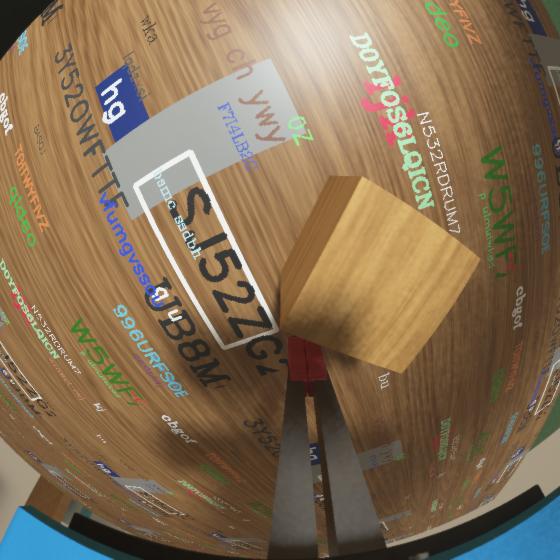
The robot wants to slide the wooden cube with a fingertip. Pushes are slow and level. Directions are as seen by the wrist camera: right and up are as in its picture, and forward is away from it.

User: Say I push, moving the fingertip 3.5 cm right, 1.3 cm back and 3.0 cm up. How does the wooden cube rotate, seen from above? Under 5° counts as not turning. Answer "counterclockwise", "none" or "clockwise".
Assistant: counterclockwise
